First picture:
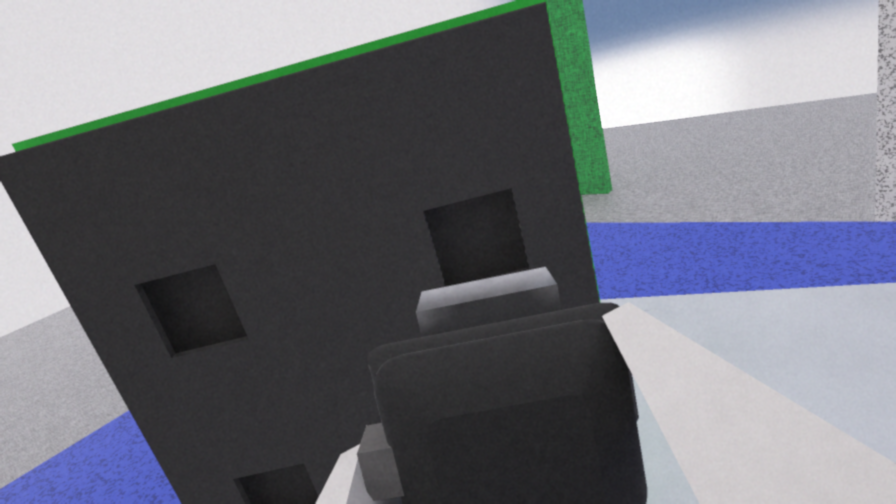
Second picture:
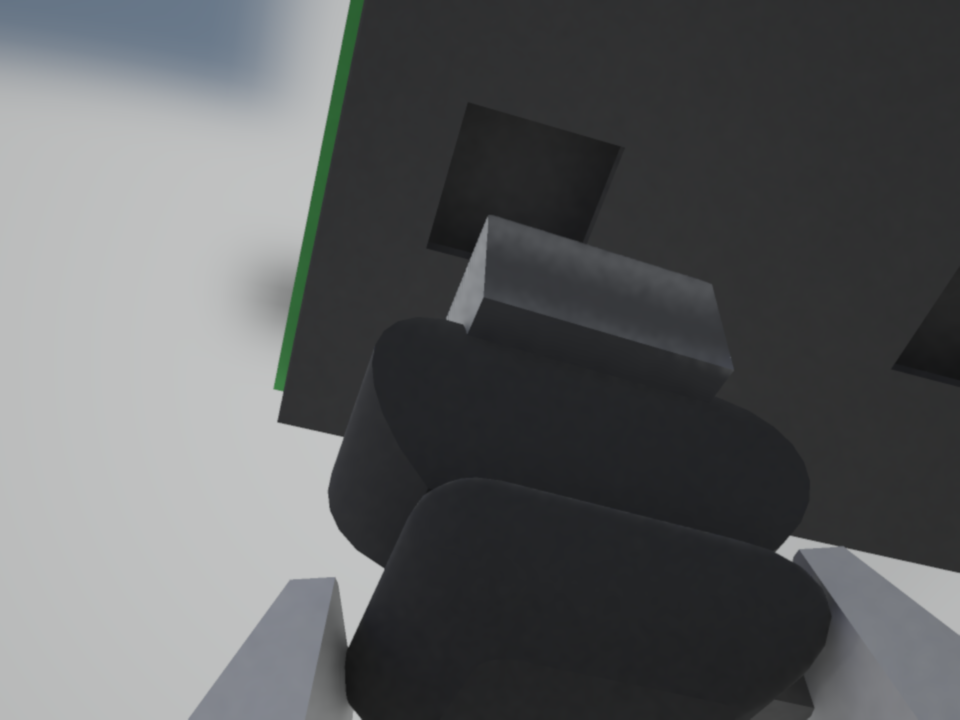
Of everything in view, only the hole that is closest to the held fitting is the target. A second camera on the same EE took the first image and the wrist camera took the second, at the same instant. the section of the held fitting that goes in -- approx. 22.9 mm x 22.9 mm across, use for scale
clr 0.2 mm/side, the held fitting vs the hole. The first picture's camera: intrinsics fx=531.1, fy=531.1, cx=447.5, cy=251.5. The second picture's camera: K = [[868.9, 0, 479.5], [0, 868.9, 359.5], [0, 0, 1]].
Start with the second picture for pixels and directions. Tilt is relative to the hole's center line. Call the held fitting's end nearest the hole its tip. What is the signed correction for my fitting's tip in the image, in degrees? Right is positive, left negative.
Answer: -4°

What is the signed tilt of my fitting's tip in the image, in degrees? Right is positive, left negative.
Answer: 4°

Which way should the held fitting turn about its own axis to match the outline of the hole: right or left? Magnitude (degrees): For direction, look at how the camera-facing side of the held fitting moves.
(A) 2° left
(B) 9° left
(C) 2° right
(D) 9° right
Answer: A

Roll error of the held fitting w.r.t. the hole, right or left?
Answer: Right

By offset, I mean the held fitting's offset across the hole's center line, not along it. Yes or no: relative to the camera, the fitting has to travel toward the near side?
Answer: No

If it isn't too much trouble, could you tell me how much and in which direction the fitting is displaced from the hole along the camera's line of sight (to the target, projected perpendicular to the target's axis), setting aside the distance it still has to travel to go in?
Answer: 3.5 mm toward the camera

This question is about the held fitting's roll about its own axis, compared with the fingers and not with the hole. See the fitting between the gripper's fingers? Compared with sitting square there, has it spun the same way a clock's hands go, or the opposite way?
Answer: It has spun the same way as a clock's hands, by 20°.

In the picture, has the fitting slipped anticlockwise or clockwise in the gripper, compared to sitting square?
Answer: clockwise

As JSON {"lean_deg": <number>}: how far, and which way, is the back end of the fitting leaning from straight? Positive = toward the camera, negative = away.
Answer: {"lean_deg": -8}

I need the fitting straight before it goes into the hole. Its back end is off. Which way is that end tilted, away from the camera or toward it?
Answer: Away from the camera.
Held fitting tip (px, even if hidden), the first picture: (494, 335)
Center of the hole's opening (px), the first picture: (477, 241)
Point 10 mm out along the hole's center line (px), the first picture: (480, 254)
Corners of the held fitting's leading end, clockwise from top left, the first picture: (425, 292), (542, 269), (562, 378), (450, 398)
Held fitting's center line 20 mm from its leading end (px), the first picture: (502, 382)
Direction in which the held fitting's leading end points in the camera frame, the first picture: [0.03, -0.19, 0.98]
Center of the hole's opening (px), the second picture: (522, 199)
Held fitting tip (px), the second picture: (557, 329)
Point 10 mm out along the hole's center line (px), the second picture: (525, 228)
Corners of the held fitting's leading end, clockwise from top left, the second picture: (492, 214), (701, 280), (609, 423), (427, 373)
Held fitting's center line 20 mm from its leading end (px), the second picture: (562, 478)
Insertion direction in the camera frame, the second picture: [-0.01, -0.55, 0.83]
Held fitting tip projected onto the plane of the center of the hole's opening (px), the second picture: (533, 175)
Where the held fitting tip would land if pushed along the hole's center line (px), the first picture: (479, 256)

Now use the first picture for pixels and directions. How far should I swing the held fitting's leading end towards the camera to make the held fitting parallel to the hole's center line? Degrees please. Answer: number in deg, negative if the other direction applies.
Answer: 9

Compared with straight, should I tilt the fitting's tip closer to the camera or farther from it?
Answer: Closer to the camera.
